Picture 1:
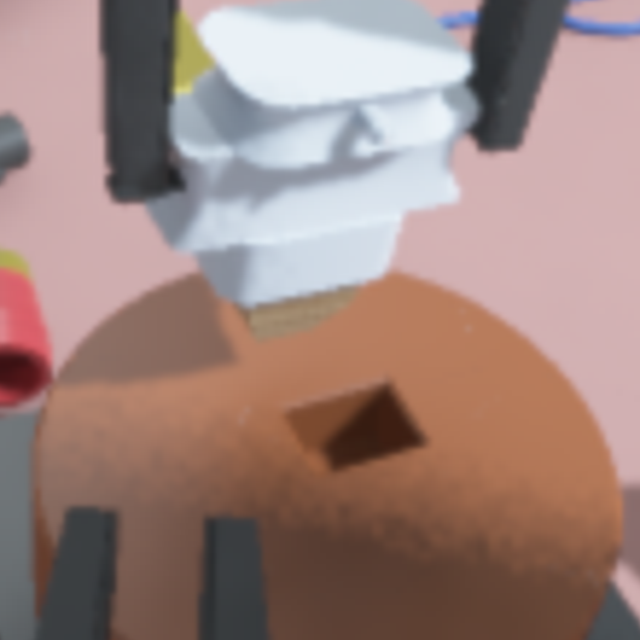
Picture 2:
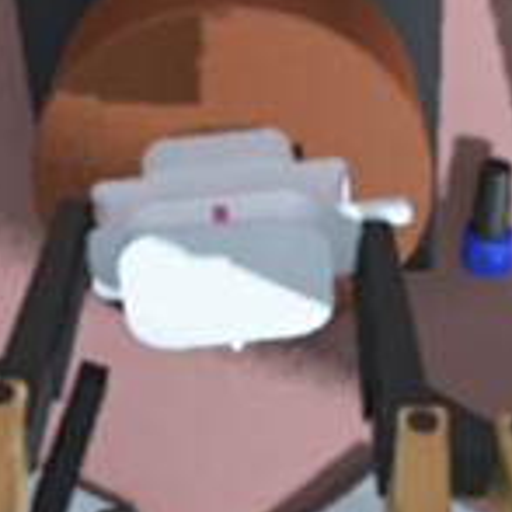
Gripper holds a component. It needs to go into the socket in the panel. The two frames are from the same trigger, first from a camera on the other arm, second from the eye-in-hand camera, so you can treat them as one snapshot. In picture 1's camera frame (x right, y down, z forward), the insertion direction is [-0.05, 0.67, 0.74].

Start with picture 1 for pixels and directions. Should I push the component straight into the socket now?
No. Tilt the component's back end 3° left and 5° to the near side, pivoting on its tip. Move the component 14.9 mm right and 9.2 mm to the near side. Then slide it straight in.
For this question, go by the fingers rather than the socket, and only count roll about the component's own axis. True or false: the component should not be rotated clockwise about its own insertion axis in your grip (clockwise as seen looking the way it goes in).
False
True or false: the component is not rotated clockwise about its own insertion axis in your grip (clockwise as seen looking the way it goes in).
True
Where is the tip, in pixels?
(274, 321)
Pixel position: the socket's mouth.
(352, 425)
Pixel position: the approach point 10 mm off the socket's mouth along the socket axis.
(361, 383)
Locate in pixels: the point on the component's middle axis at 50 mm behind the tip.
(334, 51)
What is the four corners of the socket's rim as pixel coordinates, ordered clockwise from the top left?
(281, 408), (386, 379), (425, 442), (317, 473)
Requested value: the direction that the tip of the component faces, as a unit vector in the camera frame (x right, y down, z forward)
[-0.12, 0.72, 0.69]
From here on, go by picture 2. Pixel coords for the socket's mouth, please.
(258, 173)
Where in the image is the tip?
(216, 139)
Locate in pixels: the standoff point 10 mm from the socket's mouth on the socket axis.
(258, 199)
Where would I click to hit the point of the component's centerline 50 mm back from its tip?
(227, 282)
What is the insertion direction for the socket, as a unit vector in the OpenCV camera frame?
[0.04, -0.49, 0.87]
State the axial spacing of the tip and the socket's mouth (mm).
10.6 mm
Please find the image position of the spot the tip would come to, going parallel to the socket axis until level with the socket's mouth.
(219, 113)
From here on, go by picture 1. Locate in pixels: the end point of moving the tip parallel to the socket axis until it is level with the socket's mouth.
(268, 365)
